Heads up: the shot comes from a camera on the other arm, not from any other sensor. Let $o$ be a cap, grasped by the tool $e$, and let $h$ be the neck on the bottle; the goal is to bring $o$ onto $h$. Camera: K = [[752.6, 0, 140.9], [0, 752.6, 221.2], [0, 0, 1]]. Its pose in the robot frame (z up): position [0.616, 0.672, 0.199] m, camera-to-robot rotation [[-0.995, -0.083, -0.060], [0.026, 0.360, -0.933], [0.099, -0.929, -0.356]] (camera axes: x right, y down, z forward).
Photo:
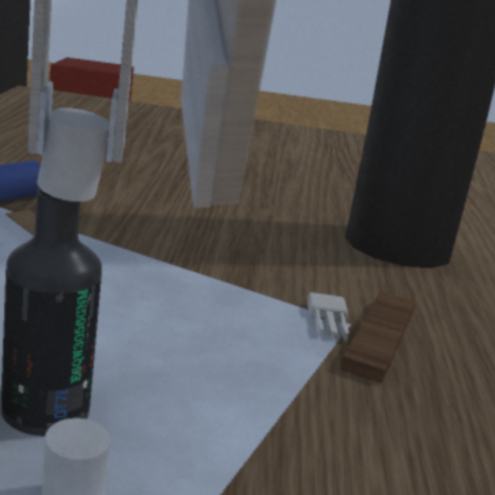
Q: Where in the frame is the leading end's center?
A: (66, 188)
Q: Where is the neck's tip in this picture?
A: (59, 192)
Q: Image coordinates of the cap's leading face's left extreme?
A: (37, 182)
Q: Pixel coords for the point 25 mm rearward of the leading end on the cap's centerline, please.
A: (80, 129)
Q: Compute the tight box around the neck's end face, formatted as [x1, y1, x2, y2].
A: [36, 185, 81, 199]
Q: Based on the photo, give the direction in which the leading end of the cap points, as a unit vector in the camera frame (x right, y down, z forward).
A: [-0.24, 0.88, 0.41]
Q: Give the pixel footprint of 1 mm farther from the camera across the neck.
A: 0.8
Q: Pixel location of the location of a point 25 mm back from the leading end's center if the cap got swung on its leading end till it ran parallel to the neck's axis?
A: (70, 126)
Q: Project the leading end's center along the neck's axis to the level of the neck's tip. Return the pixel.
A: (66, 193)
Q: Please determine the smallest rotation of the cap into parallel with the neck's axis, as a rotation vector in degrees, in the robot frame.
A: [4, 8, 0]
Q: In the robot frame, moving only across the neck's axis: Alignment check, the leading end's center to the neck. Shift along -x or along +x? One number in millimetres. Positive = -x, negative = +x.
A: -2.8
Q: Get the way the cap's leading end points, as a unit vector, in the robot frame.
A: [0.15, -0.07, -0.99]
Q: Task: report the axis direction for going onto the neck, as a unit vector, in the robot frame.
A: [0.00, 0.00, -1.00]
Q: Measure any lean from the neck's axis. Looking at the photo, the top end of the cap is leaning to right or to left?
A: right
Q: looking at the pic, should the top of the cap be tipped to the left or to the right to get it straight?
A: left
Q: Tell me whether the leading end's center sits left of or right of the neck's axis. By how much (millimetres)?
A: right, 2.8 mm
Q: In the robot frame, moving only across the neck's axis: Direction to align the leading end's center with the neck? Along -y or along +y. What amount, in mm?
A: -y, 0.4 mm
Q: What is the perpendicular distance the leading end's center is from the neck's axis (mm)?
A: 2.8 mm
